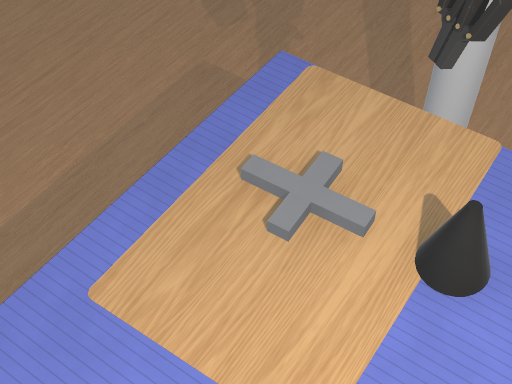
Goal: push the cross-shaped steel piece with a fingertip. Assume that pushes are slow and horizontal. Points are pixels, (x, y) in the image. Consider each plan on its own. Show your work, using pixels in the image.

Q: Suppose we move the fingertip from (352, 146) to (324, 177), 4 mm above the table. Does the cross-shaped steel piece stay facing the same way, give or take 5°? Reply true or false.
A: Center of mass: (306, 194)
Looking along the push, its line passes 1 mm left of the center of mass.
That leaves almost no lever to turn it.
Answer: true

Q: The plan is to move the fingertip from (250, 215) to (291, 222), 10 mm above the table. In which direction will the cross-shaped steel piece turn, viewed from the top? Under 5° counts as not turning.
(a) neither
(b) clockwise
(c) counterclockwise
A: Center of mass: (306, 194)
Looking along the push, its line passes 44 mm right of the center of mass.
Pushing on the right turns it counterclockwise.
Answer: c

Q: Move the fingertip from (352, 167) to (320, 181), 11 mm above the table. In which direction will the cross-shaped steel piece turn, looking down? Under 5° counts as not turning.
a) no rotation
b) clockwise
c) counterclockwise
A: Center of mass: (306, 194)
Looking along the push, its line passes 6 mm right of the center of mass.
Pushing on the right turns it counterclockwise.
Answer: c
